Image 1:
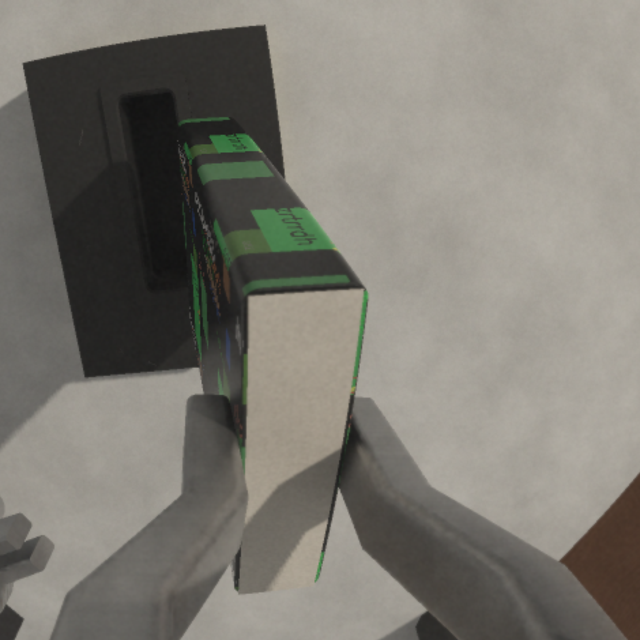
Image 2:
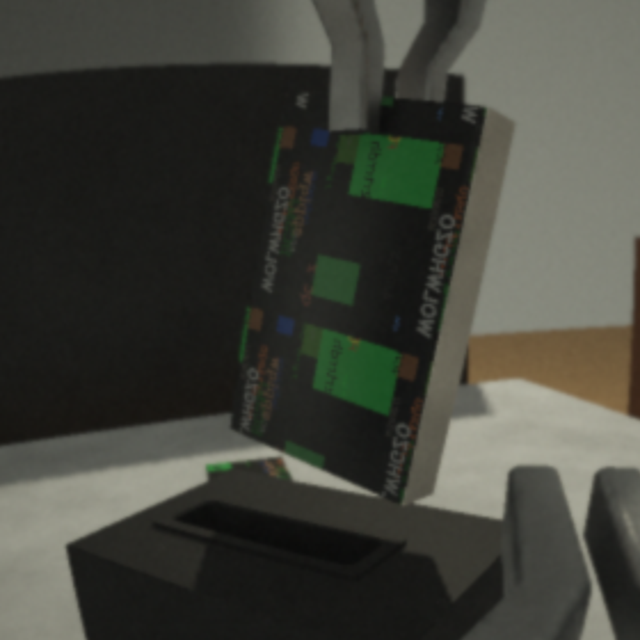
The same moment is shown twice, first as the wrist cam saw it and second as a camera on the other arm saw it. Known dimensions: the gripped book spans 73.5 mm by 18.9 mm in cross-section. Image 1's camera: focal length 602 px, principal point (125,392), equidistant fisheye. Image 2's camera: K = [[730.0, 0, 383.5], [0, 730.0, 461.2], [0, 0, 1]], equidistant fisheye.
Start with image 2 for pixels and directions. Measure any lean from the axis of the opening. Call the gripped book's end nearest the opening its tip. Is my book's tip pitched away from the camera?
Yes.
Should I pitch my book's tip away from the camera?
No.
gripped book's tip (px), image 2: (324,459)
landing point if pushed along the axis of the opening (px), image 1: (212,215)
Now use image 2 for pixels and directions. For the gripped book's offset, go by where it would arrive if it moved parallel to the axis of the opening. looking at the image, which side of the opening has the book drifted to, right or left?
right
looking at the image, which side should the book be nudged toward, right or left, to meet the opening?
left
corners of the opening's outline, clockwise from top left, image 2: (170,518), (208,499), (385,540), (350,565)
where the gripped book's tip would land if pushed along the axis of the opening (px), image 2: (328,516)
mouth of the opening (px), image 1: (159,193)
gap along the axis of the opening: 20.0 mm
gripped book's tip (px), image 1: (212,225)
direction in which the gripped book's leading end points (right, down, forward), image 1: [0.00, -0.61, 0.79]
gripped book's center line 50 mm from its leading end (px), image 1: (237,296)
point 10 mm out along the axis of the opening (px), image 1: (157,197)
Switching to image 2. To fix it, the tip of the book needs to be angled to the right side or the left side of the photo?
It needs to be angled to the right side.
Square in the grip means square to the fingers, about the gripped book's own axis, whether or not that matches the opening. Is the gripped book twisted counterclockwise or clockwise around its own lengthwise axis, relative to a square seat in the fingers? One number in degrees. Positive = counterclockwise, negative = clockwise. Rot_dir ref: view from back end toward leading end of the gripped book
+6
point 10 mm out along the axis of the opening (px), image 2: (268,500)
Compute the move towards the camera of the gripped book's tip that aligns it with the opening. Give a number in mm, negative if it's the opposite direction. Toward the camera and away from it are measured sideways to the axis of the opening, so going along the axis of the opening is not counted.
+7.5
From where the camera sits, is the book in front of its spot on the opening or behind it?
behind
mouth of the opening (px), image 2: (270,529)
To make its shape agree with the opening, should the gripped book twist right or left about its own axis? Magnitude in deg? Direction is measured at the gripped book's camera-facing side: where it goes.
right, 4 degrees
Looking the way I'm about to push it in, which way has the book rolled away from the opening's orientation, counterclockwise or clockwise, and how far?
Clockwise, 4°.
